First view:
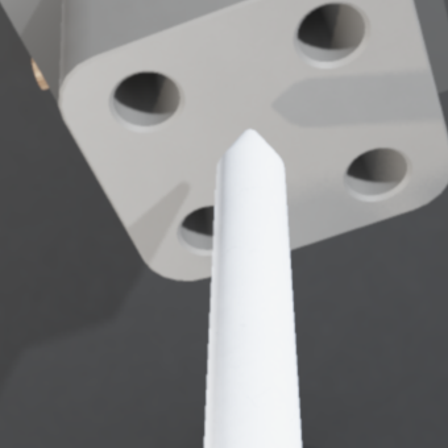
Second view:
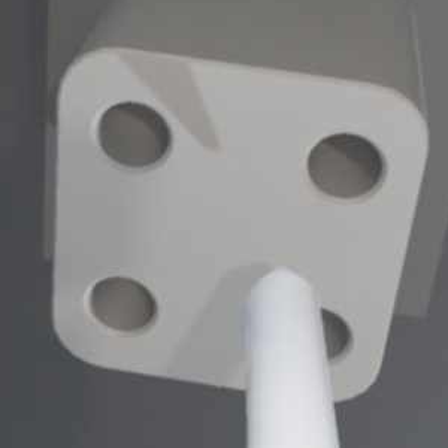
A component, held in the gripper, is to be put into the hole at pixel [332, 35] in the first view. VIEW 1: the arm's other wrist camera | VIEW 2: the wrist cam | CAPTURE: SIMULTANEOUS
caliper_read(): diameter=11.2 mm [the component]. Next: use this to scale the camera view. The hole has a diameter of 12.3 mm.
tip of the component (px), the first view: (249, 136)
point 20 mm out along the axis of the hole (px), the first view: (361, 101)
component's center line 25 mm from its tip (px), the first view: (250, 231)
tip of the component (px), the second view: (280, 273)
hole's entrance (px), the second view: (314, 337)
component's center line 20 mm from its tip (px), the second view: (285, 342)
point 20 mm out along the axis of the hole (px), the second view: (308, 417)
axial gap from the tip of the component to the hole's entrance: 9.3 mm
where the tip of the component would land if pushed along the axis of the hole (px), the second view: (284, 241)
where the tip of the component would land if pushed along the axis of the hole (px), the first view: (242, 105)
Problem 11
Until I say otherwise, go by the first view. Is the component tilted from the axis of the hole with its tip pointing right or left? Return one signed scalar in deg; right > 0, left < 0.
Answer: 7
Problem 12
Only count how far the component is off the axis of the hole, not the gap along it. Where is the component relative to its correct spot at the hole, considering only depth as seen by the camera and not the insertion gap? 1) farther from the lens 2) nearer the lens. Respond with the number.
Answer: 1
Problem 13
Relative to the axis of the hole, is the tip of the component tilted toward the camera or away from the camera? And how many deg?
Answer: 5° away
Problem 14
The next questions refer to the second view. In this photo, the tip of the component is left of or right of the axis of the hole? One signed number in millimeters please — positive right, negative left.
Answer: -6.8
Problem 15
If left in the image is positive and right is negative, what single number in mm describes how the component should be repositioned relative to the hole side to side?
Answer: -6.8 mm
